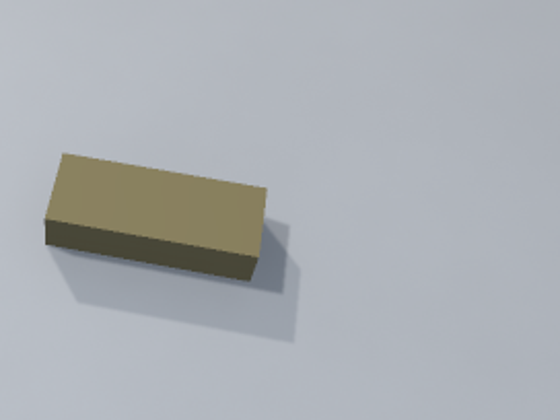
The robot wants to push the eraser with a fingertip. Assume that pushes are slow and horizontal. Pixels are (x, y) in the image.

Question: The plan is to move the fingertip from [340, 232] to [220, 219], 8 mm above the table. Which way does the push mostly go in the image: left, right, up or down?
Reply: left

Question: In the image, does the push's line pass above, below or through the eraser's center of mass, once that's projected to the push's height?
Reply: Through it

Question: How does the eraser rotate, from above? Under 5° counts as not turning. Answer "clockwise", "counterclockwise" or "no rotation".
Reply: no rotation
